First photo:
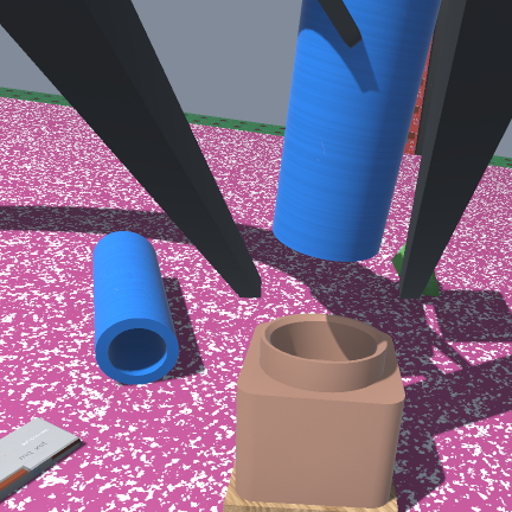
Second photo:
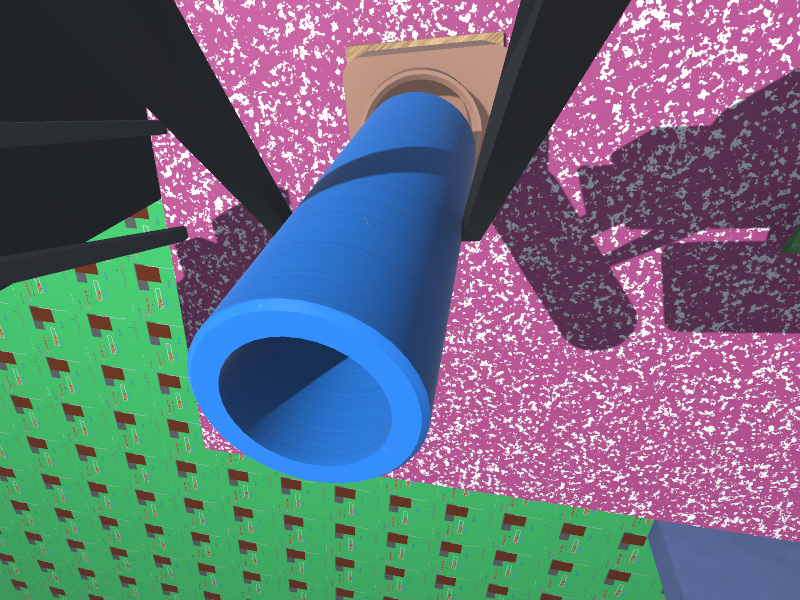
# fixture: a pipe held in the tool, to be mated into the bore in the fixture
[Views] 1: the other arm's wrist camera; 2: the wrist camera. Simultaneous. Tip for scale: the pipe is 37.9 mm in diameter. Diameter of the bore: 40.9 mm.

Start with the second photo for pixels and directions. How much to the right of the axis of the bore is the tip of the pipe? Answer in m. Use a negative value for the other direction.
-0.0017
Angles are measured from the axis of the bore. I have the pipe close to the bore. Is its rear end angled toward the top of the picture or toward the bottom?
Bottom
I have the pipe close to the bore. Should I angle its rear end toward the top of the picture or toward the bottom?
Top
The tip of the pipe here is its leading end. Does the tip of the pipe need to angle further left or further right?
Further left
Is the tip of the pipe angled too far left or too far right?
Too far right
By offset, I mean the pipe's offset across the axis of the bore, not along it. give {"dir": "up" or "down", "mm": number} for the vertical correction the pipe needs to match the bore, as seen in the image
{"dir": "down", "mm": 2.1}
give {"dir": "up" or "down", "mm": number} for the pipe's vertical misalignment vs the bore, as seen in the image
{"dir": "up", "mm": 2.1}
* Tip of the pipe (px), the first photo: (326, 236)
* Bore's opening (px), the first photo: (324, 336)
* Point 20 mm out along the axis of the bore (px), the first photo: (328, 285)
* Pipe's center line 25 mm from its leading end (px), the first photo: (340, 165)
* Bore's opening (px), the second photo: (420, 135)
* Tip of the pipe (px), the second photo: (417, 152)
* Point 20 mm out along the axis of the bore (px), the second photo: (421, 146)
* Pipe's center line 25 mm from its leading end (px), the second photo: (404, 181)
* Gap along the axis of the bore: 0.0380 m
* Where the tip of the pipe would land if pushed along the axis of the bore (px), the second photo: (416, 130)
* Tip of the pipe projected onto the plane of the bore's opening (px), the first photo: (318, 337)
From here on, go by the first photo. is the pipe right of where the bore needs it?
no
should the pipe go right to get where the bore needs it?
yes
